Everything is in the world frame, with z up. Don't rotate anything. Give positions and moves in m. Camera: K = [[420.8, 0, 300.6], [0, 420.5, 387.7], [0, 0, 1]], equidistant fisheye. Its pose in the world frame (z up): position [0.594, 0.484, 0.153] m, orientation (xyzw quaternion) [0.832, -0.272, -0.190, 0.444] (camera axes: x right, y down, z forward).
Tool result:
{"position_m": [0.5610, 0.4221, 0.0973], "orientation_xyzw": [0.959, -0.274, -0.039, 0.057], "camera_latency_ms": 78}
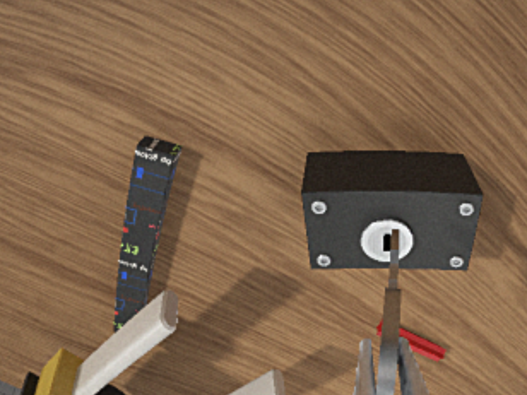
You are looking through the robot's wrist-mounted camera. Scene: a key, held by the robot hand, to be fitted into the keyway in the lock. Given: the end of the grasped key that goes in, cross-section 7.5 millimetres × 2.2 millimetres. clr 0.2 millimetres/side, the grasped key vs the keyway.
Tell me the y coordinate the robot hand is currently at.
0.4221
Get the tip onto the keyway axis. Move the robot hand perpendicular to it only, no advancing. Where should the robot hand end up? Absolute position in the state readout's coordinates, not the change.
[0.5493, 0.4035, 0.0973]
